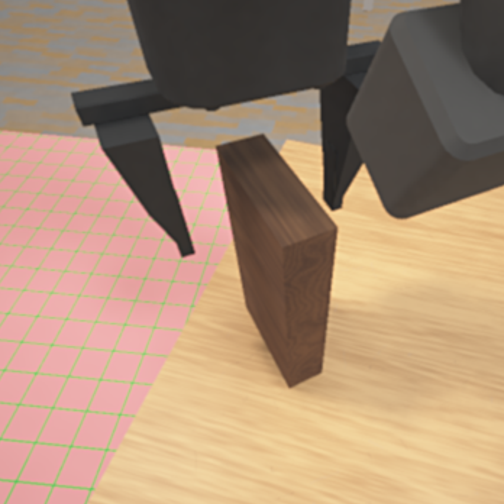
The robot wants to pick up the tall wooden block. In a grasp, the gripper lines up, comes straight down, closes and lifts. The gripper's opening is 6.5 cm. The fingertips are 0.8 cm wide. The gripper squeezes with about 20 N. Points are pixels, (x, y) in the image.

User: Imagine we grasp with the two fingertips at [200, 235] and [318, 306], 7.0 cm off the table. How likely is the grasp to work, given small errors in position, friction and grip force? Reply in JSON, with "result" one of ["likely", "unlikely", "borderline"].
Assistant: {"result": "borderline"}
